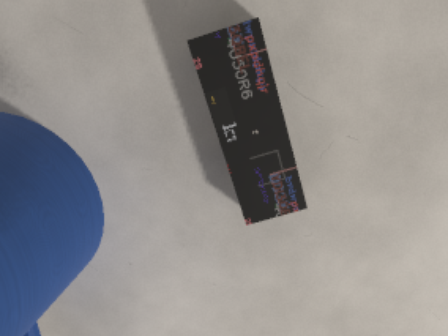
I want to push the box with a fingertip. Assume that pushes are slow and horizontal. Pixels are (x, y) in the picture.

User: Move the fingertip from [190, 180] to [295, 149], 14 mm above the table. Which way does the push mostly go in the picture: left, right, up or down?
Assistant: right

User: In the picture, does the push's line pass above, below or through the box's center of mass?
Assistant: Below it

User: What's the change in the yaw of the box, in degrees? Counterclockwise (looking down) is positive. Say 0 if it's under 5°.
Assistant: 47
